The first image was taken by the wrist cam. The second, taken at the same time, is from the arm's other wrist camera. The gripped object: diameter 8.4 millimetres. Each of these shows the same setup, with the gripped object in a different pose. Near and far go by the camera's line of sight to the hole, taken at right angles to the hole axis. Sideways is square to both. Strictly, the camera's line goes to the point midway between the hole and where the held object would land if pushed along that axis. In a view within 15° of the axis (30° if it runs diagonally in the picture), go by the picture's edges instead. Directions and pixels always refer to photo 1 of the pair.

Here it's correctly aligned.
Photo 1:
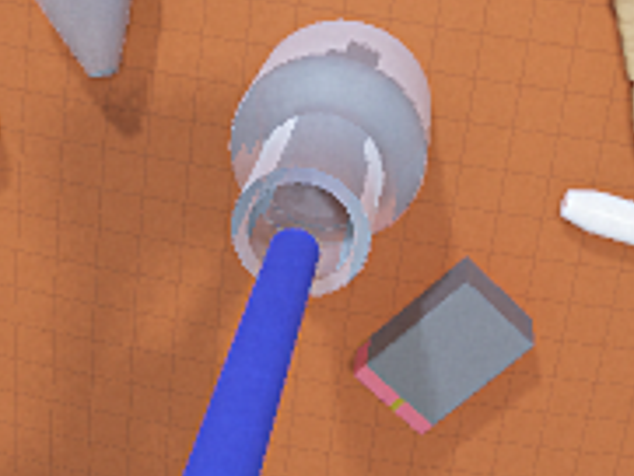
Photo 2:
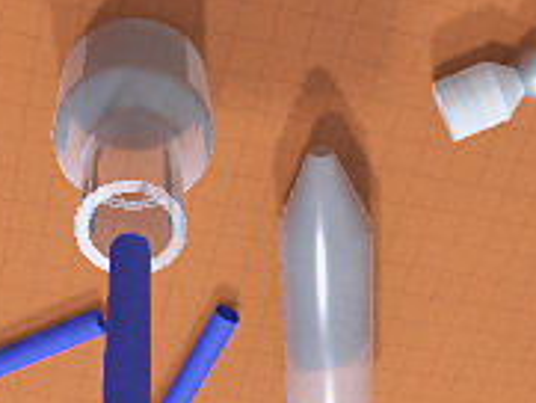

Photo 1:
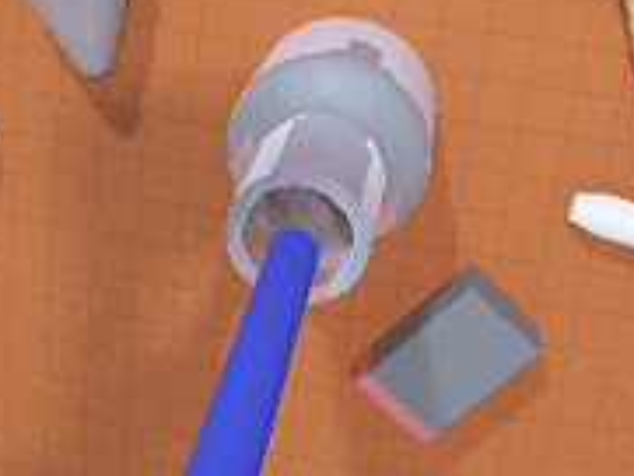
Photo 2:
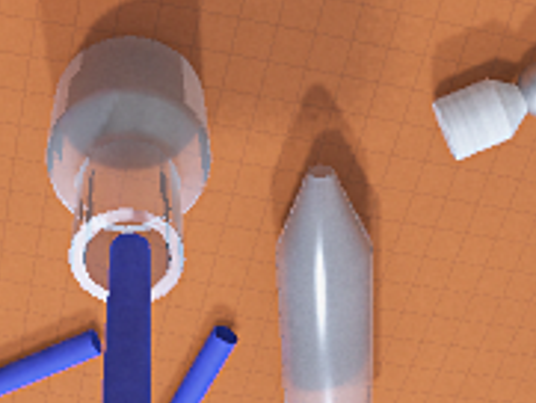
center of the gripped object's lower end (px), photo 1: (294, 251)
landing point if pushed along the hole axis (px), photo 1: (294, 251)

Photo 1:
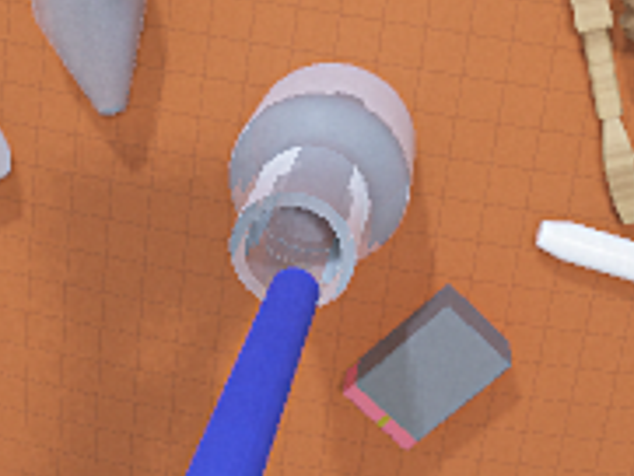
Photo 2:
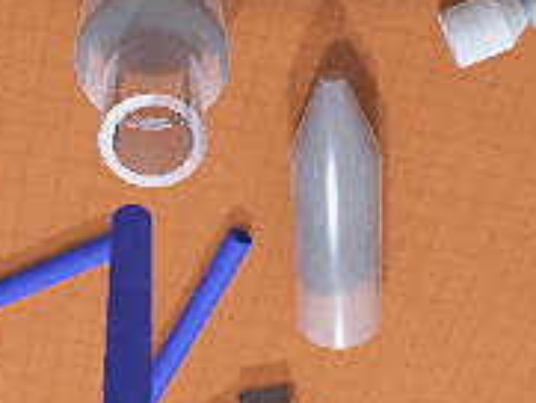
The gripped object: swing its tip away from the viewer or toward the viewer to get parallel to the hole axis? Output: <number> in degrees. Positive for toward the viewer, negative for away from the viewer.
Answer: 2.6
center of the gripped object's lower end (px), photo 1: (294, 291)
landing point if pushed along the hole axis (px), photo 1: (313, 235)

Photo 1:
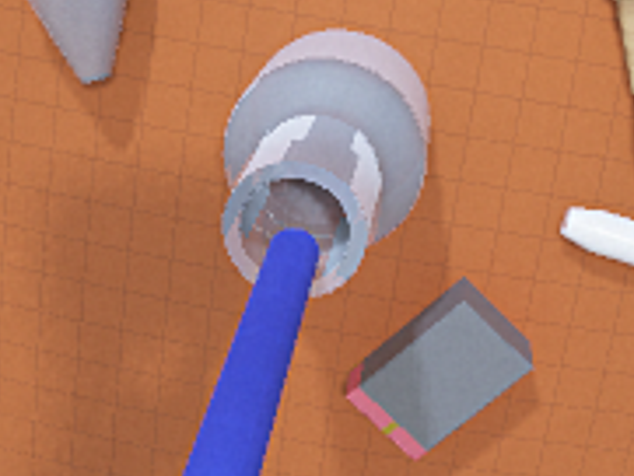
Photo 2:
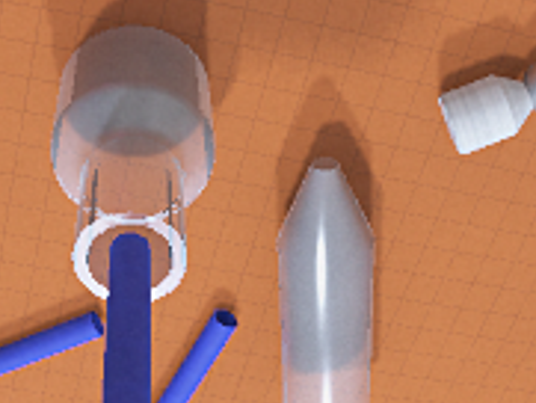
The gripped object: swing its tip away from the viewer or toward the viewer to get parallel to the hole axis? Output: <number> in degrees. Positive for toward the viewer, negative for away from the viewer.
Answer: -2.9
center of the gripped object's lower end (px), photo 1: (294, 251)
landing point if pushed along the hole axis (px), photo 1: (295, 249)

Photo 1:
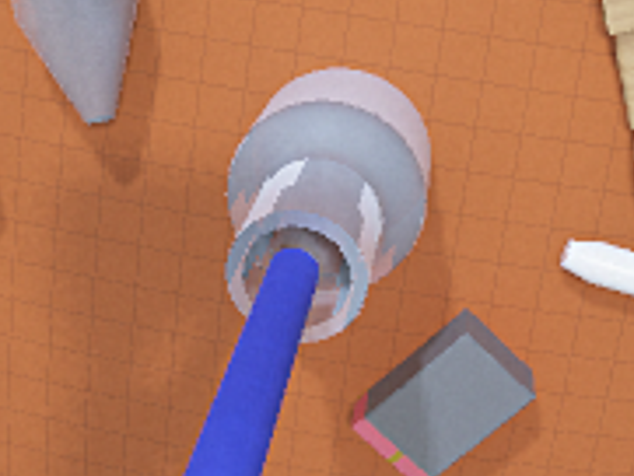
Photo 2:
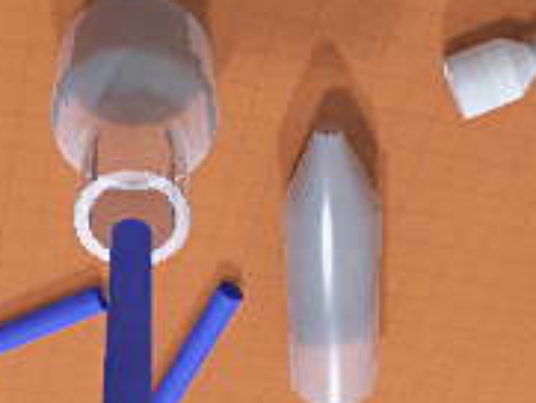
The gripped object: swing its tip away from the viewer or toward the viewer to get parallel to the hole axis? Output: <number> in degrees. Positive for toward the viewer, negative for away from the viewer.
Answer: -0.4
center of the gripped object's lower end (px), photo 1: (294, 271)
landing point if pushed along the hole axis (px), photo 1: (296, 266)

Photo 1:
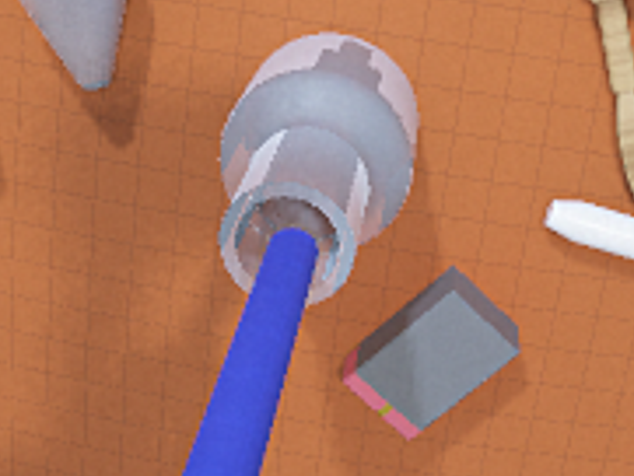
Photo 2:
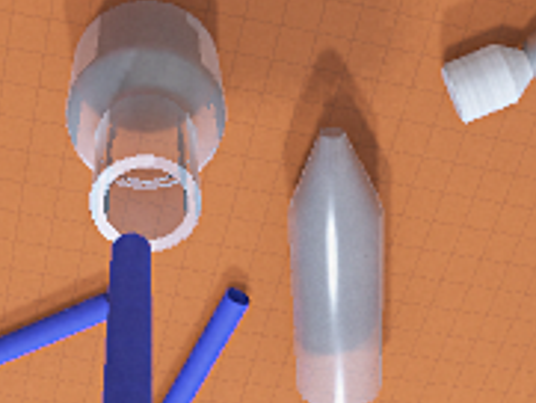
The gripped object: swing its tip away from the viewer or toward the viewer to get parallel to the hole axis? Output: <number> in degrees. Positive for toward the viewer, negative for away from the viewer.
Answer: 0.0
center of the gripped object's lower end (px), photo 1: (292, 251)
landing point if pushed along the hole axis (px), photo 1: (301, 224)
